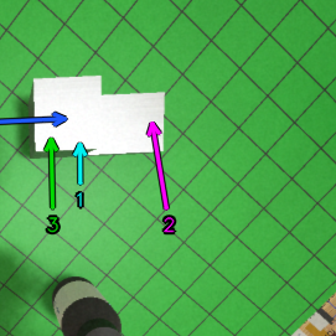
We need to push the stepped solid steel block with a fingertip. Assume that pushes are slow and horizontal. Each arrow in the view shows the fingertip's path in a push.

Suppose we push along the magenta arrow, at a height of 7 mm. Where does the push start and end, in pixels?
From (166, 208) to (152, 123)

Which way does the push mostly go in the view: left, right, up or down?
up

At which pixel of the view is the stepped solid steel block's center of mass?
(78, 124)

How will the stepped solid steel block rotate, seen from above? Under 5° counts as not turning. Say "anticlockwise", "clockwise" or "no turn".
anticlockwise
